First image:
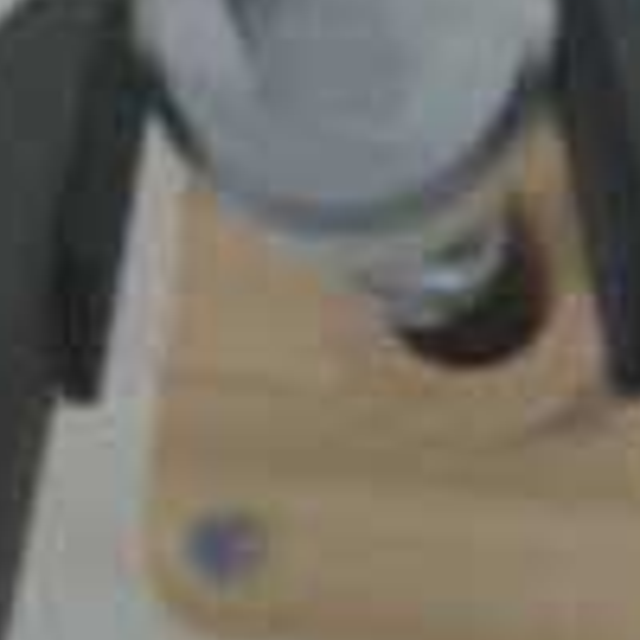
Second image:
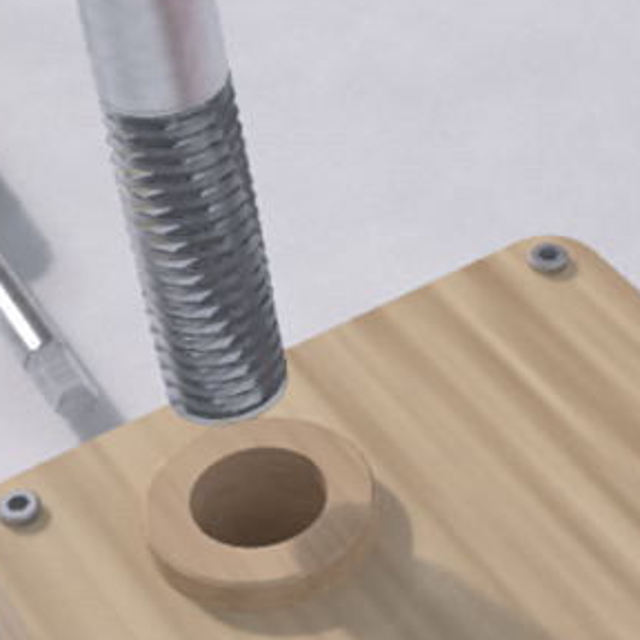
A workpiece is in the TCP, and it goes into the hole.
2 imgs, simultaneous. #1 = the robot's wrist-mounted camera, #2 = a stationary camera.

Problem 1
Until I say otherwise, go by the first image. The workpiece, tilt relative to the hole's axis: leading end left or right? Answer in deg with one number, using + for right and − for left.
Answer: +4.4
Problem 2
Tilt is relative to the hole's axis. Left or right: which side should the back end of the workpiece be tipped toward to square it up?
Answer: Right
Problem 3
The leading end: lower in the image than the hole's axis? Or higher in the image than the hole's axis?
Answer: higher
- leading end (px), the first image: (415, 231)
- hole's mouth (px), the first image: (466, 265)
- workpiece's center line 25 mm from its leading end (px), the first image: (395, 171)
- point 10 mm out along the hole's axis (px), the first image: (473, 246)
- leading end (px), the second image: (228, 388)
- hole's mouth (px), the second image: (258, 496)
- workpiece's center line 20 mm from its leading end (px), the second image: (192, 220)
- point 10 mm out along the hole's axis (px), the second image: (246, 422)
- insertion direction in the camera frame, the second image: [0.06, 0.79, 0.61]
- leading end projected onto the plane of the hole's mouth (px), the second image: (241, 471)
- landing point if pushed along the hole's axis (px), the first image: (411, 253)
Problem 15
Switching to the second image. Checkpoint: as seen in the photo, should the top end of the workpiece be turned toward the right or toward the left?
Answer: right
